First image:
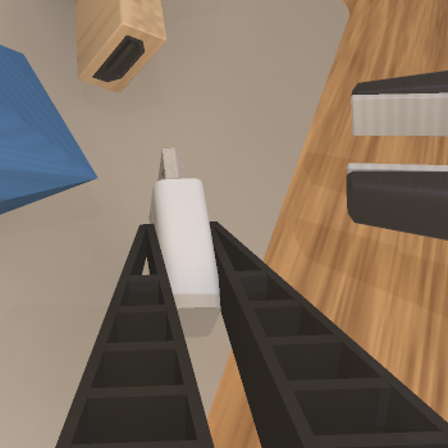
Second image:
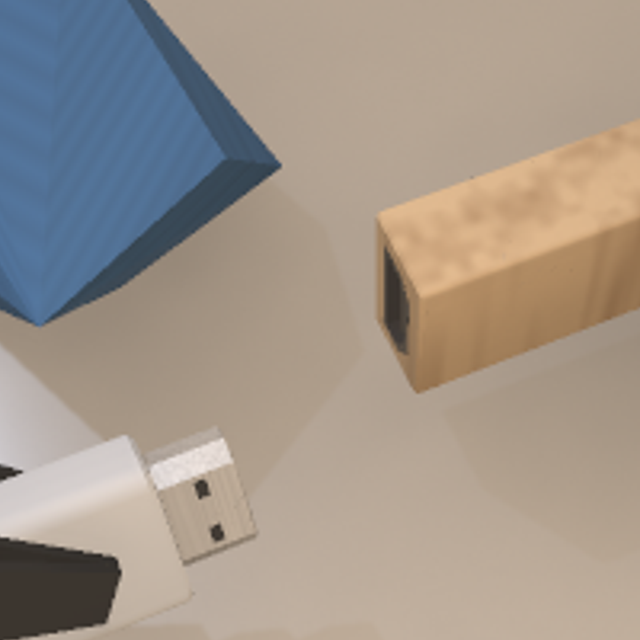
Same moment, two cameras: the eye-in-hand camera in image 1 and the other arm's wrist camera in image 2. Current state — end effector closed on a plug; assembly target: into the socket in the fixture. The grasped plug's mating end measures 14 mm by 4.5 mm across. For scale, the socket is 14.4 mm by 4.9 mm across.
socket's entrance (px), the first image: [120, 61]
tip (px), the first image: [169, 164]
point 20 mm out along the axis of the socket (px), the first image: [127, 128]
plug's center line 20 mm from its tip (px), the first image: [180, 245]
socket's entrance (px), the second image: [396, 307]
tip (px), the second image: [240, 486]
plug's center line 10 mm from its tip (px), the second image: [154, 520]
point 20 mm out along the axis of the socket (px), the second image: [233, 368]
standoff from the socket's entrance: 24.3 mm
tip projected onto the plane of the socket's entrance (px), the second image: [441, 408]
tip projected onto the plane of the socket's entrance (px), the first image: [158, 82]
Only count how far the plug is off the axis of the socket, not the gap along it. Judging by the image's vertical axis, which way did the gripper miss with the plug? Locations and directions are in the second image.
Down
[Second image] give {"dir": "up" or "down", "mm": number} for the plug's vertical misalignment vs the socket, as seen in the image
{"dir": "down", "mm": 12.5}
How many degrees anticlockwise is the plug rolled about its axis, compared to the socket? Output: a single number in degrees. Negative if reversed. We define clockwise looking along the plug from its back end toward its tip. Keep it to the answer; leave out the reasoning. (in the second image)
30
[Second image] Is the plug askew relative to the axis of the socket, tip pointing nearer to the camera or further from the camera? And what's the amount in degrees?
0°
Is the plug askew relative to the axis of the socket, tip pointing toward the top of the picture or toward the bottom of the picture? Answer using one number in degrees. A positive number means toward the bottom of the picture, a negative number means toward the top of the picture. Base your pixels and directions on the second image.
0
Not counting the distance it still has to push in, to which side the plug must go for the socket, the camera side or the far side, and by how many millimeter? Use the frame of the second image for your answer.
To the far side, 3.5 mm.
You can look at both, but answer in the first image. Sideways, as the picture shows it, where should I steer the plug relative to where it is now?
Further left
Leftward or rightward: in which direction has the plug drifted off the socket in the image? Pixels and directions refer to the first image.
Rightward
